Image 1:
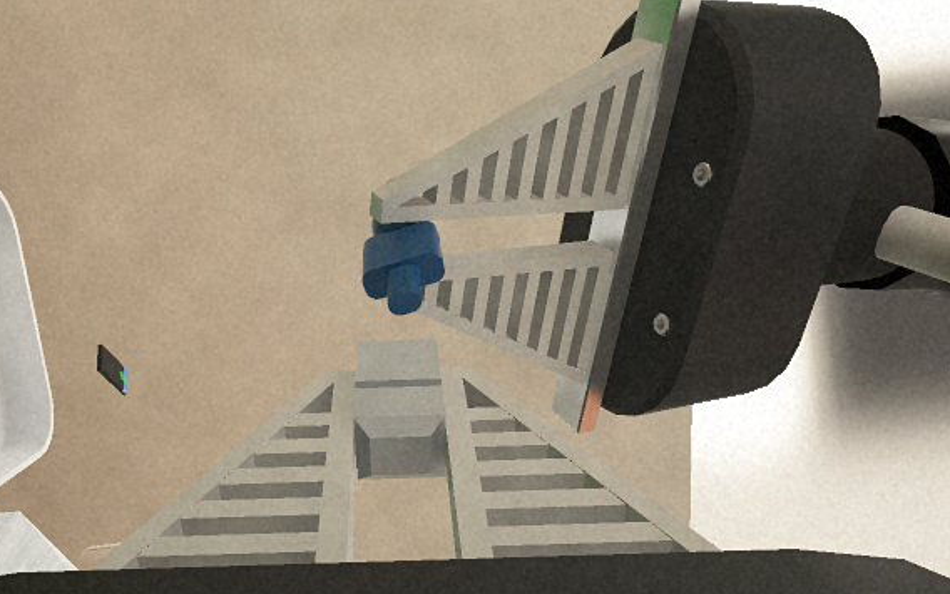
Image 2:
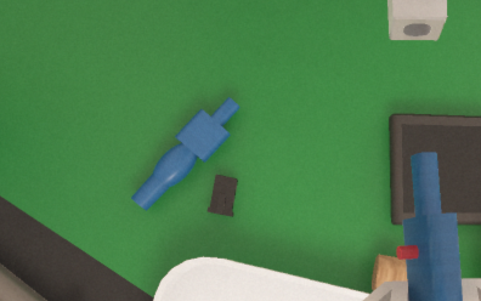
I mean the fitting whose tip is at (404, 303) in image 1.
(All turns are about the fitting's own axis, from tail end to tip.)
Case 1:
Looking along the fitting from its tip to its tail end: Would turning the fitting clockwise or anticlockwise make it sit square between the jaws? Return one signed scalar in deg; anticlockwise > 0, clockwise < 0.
-23.3

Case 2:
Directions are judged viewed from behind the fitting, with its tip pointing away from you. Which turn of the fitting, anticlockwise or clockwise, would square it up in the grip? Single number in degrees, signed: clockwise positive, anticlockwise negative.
-23.3

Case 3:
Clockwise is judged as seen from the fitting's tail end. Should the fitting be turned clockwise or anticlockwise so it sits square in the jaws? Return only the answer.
Anticlockwise

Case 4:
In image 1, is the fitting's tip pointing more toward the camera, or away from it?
Toward
